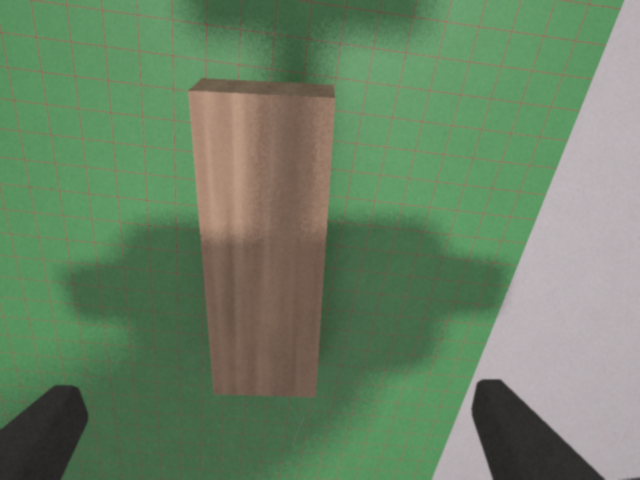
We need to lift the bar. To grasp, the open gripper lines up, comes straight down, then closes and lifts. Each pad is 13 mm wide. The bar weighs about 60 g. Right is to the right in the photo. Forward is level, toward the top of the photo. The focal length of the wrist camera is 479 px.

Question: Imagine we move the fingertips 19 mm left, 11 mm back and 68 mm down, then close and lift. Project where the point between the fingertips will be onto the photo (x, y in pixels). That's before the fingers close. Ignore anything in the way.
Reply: [242, 275]

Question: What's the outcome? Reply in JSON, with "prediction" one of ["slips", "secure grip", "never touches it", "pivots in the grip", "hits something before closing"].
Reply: {"prediction": "secure grip"}

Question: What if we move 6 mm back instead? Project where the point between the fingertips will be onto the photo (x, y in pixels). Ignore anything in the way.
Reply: [280, 416]

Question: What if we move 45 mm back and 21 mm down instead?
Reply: [289, 444]

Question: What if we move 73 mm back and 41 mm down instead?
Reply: [293, 446]

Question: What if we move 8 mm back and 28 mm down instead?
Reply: [286, 346]
